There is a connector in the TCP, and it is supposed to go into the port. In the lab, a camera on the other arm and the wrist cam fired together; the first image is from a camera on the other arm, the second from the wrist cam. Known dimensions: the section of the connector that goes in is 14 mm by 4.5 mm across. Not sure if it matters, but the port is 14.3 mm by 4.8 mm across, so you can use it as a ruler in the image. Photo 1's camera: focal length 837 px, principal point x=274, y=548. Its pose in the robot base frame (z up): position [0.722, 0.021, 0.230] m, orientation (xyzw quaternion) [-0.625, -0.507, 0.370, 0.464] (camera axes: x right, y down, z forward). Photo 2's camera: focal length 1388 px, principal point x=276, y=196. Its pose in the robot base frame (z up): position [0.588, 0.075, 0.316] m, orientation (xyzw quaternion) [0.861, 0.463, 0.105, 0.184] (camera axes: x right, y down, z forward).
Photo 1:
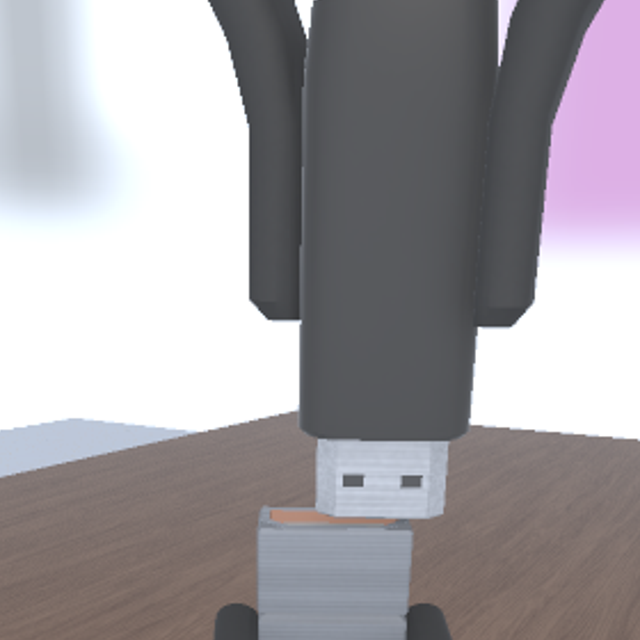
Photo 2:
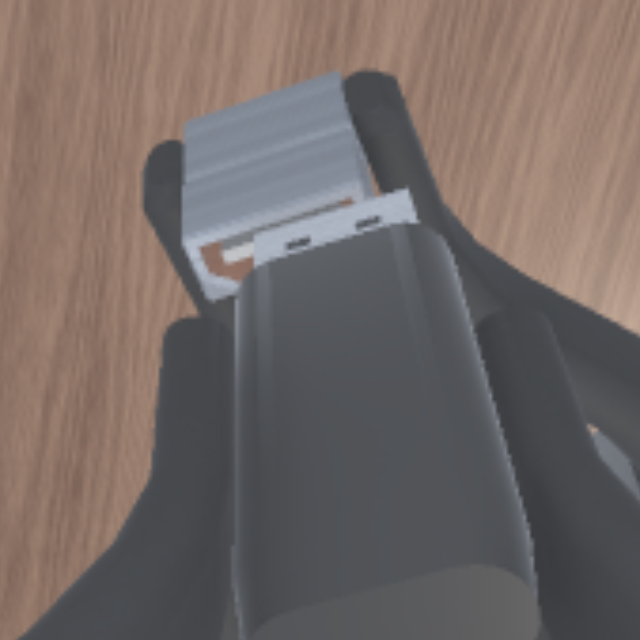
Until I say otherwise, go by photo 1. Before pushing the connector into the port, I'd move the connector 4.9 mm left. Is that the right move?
Not yet. Tilt the connector's rear end 4° closer to the camera, pivoting on its tip. Then make that move, and push it straight in.
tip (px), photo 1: x=379, y=513
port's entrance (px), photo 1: x=333, y=518
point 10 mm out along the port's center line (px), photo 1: x=336, y=430
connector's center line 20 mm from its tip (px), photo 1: x=388, y=327
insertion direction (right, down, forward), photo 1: [0.00, 0.92, 0.39]
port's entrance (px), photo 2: x=283, y=243
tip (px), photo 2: x=337, y=231
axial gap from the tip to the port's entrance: 0.7 mm
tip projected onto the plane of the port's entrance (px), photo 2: x=336, y=227
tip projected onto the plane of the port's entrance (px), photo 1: x=378, y=519
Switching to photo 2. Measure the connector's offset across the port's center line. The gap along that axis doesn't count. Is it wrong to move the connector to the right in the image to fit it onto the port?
Yes
